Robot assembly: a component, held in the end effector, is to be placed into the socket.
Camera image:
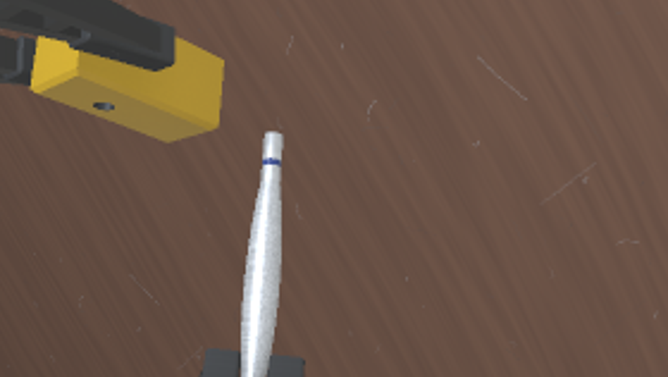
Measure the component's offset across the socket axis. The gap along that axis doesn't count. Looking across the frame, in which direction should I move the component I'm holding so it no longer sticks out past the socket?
To the left.
